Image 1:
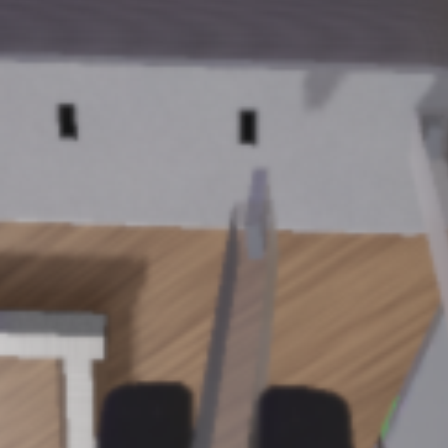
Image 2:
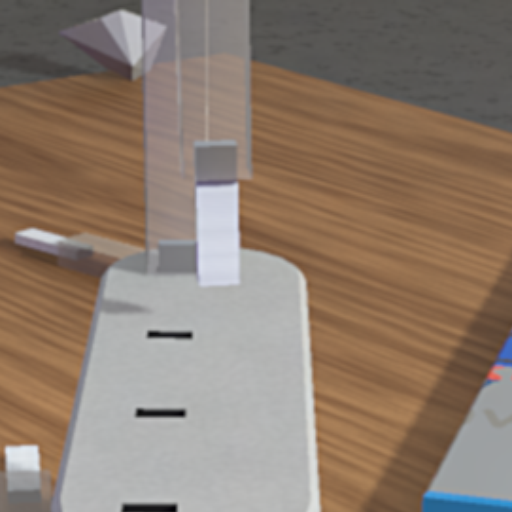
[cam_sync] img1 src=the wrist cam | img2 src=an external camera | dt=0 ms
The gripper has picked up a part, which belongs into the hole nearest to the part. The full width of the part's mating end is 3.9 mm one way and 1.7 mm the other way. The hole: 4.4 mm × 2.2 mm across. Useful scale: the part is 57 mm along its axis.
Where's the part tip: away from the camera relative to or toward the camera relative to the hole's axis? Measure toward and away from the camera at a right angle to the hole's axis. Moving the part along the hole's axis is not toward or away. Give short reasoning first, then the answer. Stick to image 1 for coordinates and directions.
Image 1: tip at (262, 183), hole at (248, 127)
Image 2: tip at (218, 282), hole at (169, 334)
Let g be the gap along the axis, d the offset away from image 1's camera, and s the offset to the right in image 1
s ≈ 1.7 mm
In image 1 it looks 6.3 mm out along the axis: 0.41 g + 0.91 d - 0.01 s = 6.3
In image 2 it looks 5.1 mm out along the axis: 0.94 g - 0.01 d + 0.33 s = 5.1
Solving: g = 4.9 mm, d = 4.7 mm
Final answer: away
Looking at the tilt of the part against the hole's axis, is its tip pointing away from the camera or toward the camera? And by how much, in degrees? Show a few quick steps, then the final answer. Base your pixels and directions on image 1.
Tip at (262, 183)
30 mm back along its center line: (244, 323)
If it were straight, that would be at (260, 329)
The difference has a component of 5.3 px toward the camera
At about 9.17 px/mm, that's 5.3 / 9.17 = 0.6 mm
Its rear end leans asin(0.6 / 30) = 1° that way, so its tip points away from the camera
Final answer: away, 1°
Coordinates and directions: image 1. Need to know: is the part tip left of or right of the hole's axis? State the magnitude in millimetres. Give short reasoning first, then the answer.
Tip at (262, 183), hole at (248, 127)
Gap along the axis ≈ 4.9 mm
Pushed straight in, it lands at (262, 165)
Its miss has a component of 15.0 px right
Scale that way ≈ 8.66 px/mm
Offset = 15.0 / 8.66 = 1.7 mm
Final answer: right, 1.7 mm
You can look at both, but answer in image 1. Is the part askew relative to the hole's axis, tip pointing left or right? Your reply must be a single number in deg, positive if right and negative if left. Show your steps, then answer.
Tip at (262, 183)
30 mm back along its center line: (244, 323)
If it were straight, that would be at (260, 329)
The difference has a component of 16.7 px left
At about 10.88 px/mm, that's 16.7 / 10.88 = 1.5 mm
Its rear end leans asin(1.5 / 30) = 3° that way, so its tip points right
Final answer: 3
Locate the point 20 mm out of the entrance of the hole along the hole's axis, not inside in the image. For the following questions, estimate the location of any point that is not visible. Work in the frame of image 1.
(245, 208)
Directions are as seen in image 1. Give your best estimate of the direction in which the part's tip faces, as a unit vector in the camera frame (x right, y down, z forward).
[0.10, -0.44, 0.89]
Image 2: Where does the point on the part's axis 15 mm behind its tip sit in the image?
(214, 133)
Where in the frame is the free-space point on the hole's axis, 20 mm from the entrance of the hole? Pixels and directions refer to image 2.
(167, 133)
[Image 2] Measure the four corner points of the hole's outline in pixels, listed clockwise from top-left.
(147, 330), (193, 331), (192, 338), (146, 338)
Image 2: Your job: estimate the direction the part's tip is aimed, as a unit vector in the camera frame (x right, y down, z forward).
[-0.03, 0.89, 0.45]
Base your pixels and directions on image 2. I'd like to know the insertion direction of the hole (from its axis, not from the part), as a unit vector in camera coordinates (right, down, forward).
[-0.05, 0.91, 0.40]
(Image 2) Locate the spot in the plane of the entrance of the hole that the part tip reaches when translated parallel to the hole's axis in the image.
(218, 329)
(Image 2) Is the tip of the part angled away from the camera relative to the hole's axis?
yes
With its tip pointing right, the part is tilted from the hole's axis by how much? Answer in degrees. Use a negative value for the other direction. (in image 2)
1
